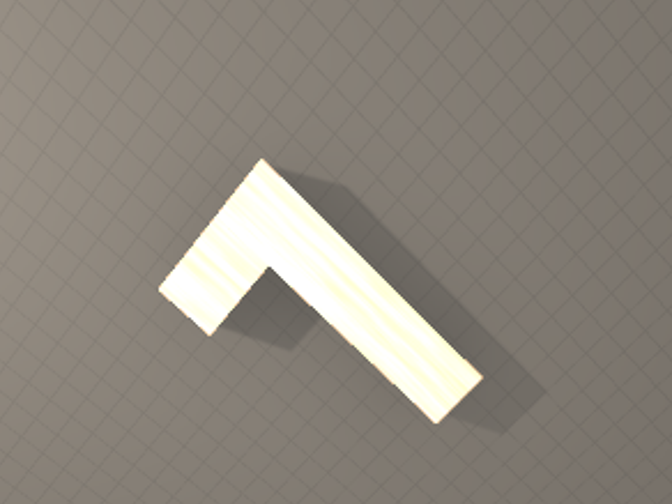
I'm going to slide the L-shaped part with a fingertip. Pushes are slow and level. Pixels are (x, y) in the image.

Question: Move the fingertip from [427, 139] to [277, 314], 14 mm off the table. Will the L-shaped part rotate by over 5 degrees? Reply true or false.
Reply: true
